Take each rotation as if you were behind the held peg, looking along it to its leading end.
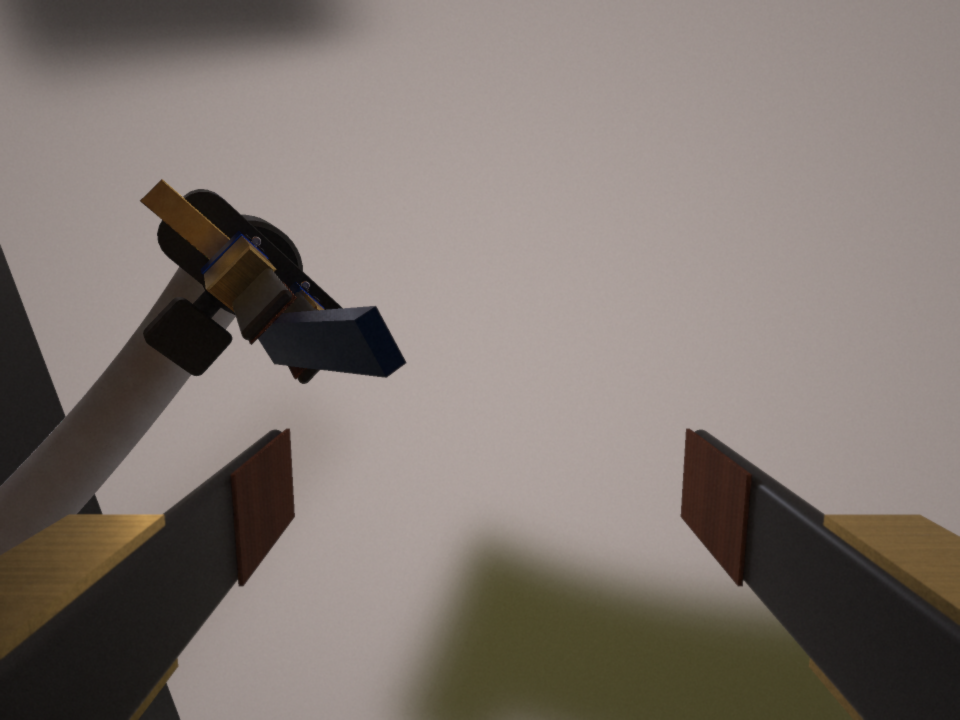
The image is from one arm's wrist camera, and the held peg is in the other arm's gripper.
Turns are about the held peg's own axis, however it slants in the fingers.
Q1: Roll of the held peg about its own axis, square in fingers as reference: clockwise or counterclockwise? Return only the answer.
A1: counterclockwise

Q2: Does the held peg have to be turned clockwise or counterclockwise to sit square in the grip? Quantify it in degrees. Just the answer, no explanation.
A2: 19° clockwise
